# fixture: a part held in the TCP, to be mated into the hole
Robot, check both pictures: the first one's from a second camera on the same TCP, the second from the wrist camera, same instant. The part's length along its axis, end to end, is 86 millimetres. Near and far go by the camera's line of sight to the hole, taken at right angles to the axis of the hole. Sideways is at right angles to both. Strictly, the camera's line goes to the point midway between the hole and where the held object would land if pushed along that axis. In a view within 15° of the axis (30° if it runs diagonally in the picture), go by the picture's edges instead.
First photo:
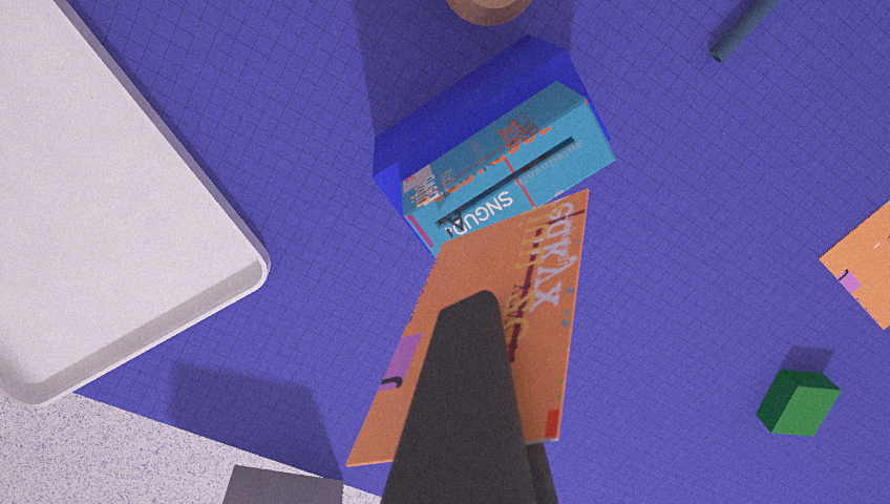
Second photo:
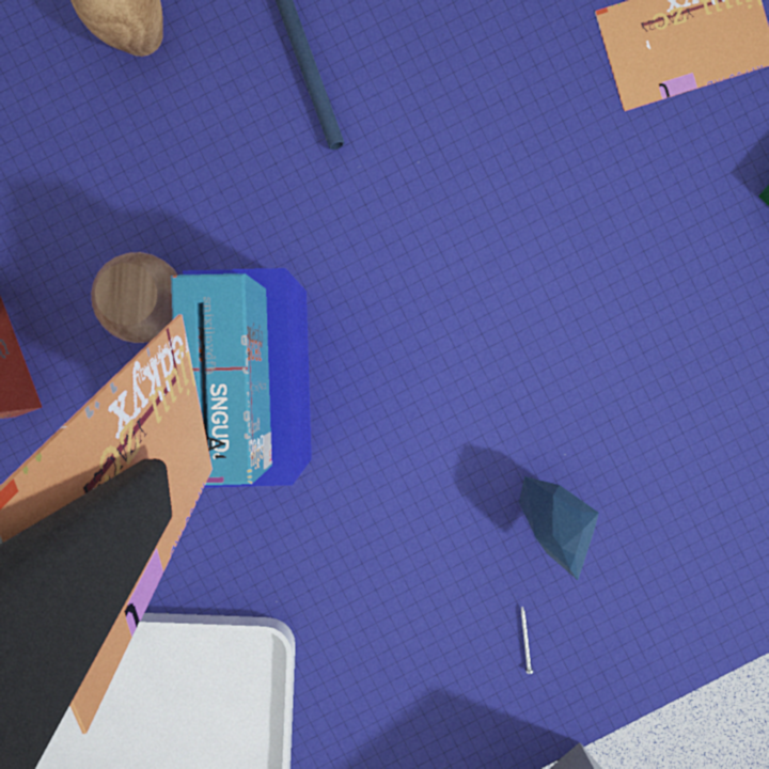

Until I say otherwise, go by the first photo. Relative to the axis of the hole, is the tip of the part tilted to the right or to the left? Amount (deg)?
24° right

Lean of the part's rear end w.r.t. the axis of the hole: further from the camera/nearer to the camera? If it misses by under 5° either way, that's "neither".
neither

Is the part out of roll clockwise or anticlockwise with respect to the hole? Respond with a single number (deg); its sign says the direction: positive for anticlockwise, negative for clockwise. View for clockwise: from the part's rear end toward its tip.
0

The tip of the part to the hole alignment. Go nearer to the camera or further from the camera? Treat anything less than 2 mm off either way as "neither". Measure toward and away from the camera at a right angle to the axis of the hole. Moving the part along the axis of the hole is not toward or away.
nearer

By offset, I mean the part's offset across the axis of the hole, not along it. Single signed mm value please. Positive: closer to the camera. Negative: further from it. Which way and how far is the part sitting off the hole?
-4.4
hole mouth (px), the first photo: (504, 182)
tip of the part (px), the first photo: (510, 218)
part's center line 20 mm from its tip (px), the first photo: (498, 256)
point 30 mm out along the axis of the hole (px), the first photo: (523, 215)
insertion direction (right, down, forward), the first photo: [-0.10, -0.44, 0.89]
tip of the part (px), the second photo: (196, 397)
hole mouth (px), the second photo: (202, 382)
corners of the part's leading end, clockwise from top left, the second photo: (179, 319), (182, 318), (211, 465), (208, 465)
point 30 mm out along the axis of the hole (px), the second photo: (167, 384)
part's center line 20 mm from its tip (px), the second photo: (175, 430)
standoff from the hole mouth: 18.3 mm
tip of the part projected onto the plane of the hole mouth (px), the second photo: (214, 394)
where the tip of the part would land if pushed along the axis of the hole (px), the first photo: (499, 198)
